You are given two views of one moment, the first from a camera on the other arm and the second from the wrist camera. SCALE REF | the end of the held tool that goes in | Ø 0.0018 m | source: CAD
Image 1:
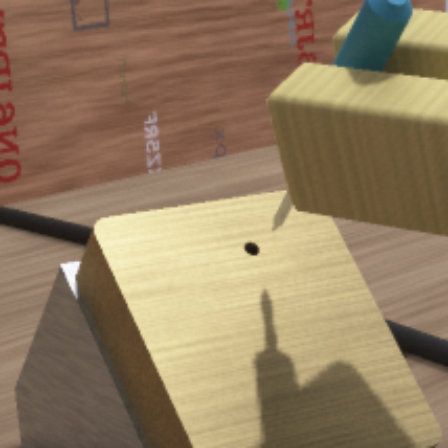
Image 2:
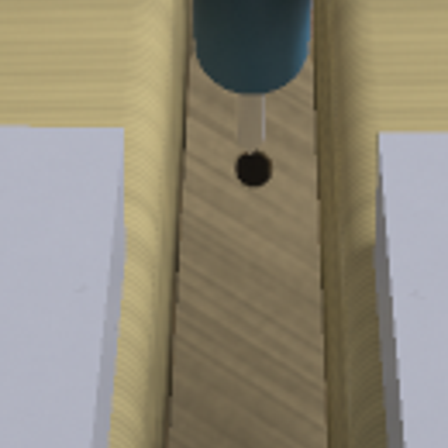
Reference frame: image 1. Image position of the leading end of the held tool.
(273, 230)
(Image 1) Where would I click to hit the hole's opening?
(252, 248)
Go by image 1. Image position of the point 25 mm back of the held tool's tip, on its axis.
(323, 132)
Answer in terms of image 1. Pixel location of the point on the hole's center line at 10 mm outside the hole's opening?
(270, 212)
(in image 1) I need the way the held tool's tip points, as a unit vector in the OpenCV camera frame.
[-0.41, 0.51, 0.76]
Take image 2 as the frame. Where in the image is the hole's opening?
(253, 168)
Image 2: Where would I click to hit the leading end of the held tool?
(250, 152)
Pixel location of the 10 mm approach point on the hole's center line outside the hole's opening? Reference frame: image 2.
(253, 108)
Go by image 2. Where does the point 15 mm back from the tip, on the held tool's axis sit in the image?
(251, 53)
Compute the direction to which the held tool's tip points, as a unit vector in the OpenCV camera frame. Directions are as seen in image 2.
[0.02, 0.57, 0.82]
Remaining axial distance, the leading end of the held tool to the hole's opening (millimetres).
7 mm
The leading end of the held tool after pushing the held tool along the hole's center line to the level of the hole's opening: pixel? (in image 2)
(250, 194)
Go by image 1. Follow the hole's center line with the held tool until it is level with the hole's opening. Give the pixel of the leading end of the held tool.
(260, 256)
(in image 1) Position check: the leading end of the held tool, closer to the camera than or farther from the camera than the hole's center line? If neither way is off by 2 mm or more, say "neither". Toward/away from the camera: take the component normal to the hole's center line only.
neither
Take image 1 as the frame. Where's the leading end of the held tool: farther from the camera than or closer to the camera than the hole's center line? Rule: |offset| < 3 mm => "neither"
neither
